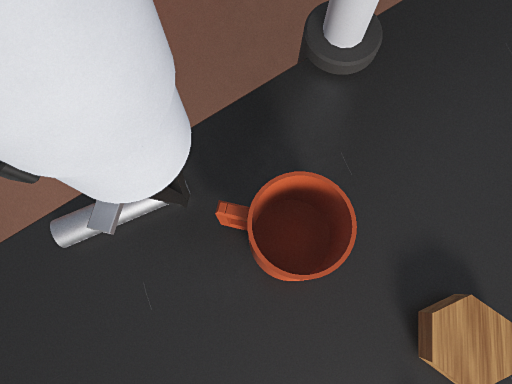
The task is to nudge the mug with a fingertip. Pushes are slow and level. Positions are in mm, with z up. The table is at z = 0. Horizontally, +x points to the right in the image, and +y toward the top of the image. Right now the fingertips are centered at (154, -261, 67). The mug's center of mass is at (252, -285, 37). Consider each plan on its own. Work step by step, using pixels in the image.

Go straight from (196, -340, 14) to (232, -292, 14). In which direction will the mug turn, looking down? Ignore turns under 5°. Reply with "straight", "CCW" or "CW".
Center of mass: (288, 231)
Path: (228, 292) to (266, 241)
Looking along the push, its line passes 12 mm left of the center of mass.
Pushing on the left turns it clockwise.
Answer: CW

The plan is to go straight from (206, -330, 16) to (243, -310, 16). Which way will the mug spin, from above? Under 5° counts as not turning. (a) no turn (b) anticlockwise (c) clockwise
Center of mass: (288, 231)
Path: (238, 281) to (277, 260)
Looking along the push, its line passes 17 mm right of the center of mass.
Pushing on the right turns it counterclockwise.
Answer: b

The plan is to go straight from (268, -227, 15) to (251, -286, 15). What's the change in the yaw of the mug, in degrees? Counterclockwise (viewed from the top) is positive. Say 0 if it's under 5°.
Center of mass: (288, 231)
Path: (300, 178) to (285, 234)
Looking along the push, its line passes 1 mm right of the center of mass.
That leaves almost no lever to turn it.
Answer: 0

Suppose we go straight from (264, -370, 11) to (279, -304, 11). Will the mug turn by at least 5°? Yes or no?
Center of mass: (288, 231)
Path: (300, 325) to (314, 253)
Looking along the push, its line passes 31 mm right of the center of mass.
Pushing on the right turns it counterclockwise.
Answer: Yes

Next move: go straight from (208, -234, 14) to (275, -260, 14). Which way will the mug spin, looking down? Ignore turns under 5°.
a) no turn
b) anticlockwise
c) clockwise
Center of mass: (288, 231)
Path: (242, 184) to (308, 210)
Looking along the push, its line passes 32 mm left of the center of mass.
Pushing on the left turns it clockwise.
Answer: c

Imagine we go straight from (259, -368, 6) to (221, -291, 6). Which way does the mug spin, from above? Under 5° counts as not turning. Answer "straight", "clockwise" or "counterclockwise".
Center of mass: (288, 231)
Path: (294, 322) to (254, 241)
Looking along the push, its line passes 31 mm left of the center of mass.
Pushing on the left turns it clockwise.
Answer: clockwise

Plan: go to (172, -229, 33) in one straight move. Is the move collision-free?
Path of the gripper's tip: (178, 198) to (205, 174)
Height above the table: 67 mm to 33 mm
Nothing is in the way.
Answer: Yes.

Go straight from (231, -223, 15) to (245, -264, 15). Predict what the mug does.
Center of mass: (288, 231)
Path: (265, 174) to (278, 213)
The line of the push goes through the center of mass.
That leaves almost no lever to turn it.
Answer: It slides along with almost no turn.
